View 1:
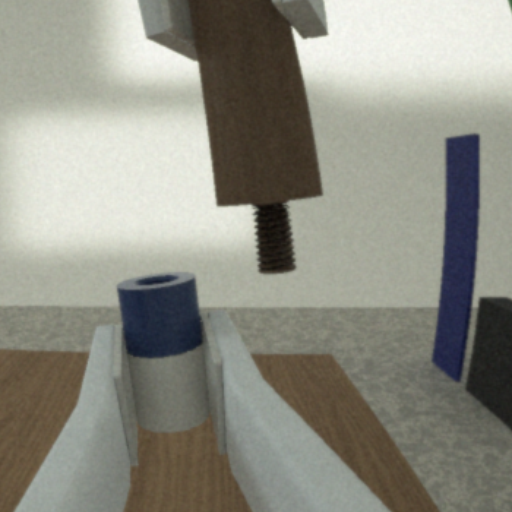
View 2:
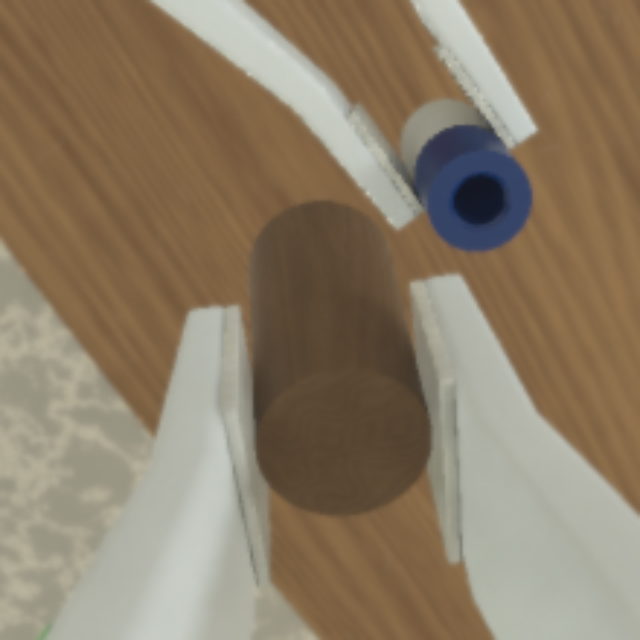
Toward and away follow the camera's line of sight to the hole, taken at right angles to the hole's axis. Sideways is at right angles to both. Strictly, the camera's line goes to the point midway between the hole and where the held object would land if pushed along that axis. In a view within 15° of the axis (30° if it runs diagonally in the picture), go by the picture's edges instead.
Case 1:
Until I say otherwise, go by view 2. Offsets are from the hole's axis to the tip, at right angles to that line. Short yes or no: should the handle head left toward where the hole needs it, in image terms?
No
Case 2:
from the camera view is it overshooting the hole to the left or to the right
to the left
